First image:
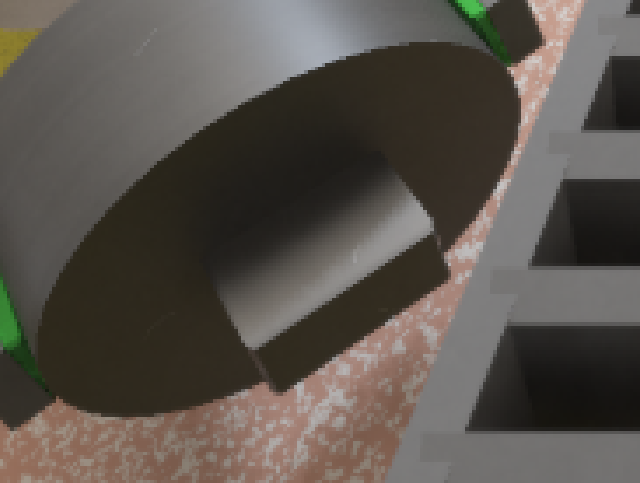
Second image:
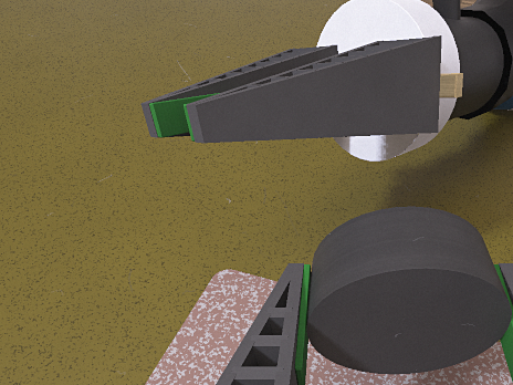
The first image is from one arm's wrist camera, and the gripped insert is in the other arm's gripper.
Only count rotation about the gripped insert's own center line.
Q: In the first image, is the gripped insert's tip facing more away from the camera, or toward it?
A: Toward
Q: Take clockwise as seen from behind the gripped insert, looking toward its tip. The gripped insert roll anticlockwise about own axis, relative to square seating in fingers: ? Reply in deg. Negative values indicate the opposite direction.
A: 6.7
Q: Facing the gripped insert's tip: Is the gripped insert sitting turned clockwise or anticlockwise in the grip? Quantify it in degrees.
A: Clockwise, 6.7°
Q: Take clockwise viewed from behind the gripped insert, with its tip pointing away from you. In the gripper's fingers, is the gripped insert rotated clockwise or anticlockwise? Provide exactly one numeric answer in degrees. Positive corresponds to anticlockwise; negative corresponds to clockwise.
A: 6.7
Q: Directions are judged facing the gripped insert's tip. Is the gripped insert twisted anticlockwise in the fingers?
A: No
